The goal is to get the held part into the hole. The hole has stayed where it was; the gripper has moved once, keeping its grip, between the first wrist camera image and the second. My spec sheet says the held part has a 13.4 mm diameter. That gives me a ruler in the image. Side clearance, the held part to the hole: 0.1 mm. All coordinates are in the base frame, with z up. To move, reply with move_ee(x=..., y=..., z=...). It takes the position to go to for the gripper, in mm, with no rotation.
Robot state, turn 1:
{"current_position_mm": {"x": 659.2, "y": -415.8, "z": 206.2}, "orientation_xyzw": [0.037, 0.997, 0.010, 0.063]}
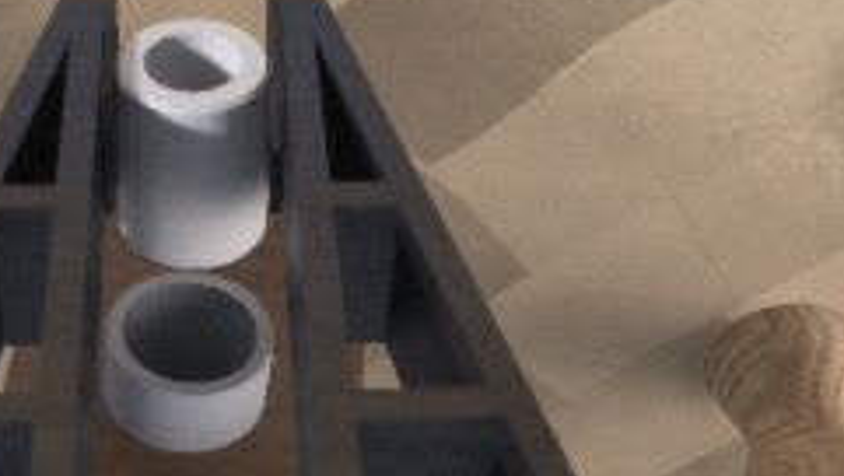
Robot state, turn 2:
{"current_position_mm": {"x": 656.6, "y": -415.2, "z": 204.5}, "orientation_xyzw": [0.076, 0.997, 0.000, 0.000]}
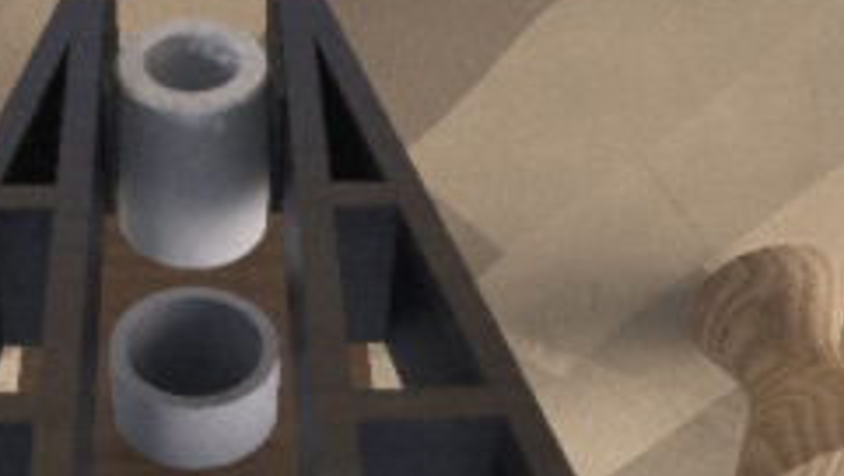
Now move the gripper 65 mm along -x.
move_ee(x=591.6, y=-415.2, z=204.5)

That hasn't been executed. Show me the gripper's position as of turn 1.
{"x": 659.2, "y": -415.8, "z": 206.2}
